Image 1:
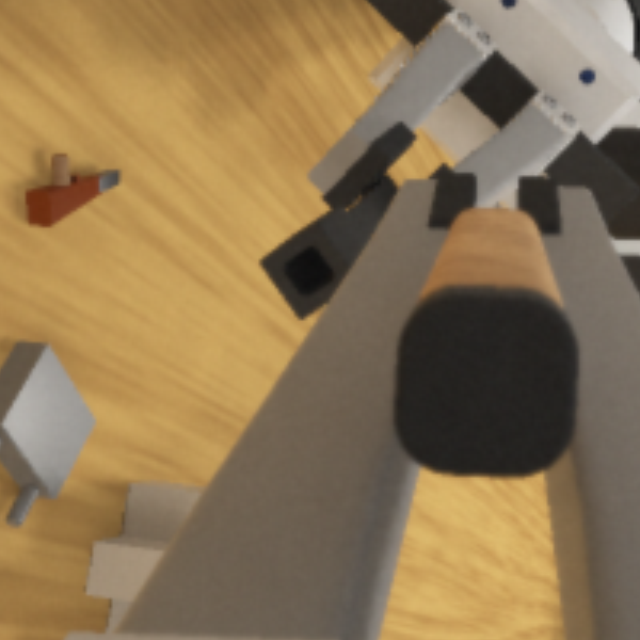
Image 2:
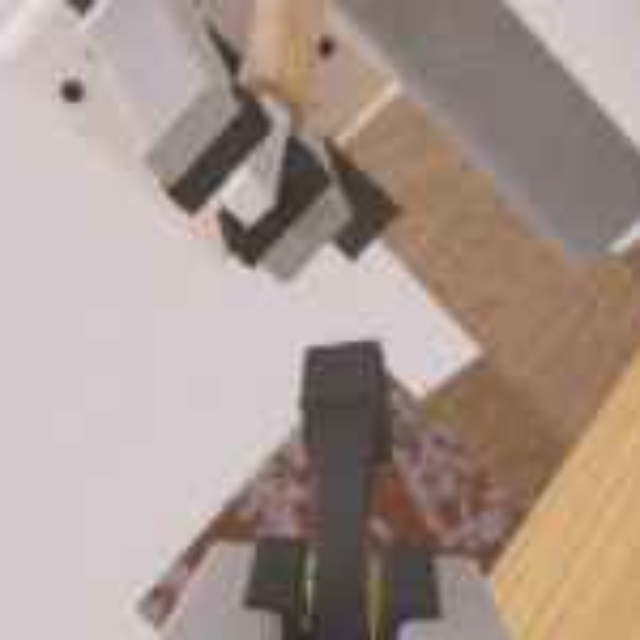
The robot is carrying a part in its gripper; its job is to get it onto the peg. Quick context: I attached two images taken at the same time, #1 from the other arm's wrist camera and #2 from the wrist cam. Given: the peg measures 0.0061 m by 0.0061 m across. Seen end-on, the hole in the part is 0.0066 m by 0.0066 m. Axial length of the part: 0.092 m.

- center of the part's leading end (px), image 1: (308, 271)
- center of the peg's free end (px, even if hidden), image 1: (495, 226)
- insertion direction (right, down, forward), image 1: [0.04, 0.04, -1.00]
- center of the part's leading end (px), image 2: (348, 377)
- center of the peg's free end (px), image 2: (247, 201)
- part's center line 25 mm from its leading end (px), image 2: (345, 448)
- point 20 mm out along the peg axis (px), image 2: (234, 259)
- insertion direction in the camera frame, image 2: [0.00, -0.55, 0.84]
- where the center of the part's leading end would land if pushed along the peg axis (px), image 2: (349, 367)
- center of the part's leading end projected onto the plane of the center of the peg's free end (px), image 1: (305, 274)
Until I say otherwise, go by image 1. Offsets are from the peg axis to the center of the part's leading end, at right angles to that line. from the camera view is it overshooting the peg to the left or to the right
to the left
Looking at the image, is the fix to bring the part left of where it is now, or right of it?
The fix is to bring it right.
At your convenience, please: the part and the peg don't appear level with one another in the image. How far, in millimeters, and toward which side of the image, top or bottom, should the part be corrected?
Toward the top, 7.5 mm
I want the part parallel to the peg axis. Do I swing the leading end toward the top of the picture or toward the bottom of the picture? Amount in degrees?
4° up
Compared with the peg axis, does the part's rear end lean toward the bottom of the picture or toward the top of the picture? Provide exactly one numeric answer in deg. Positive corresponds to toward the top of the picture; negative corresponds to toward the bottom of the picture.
4
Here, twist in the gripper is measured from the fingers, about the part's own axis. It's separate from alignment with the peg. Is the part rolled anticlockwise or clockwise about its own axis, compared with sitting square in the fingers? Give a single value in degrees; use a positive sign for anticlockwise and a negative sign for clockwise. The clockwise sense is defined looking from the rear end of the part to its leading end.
12
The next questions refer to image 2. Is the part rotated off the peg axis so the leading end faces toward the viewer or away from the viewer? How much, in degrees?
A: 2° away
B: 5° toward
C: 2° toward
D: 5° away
D
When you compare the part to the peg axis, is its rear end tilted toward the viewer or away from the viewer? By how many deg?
5° toward
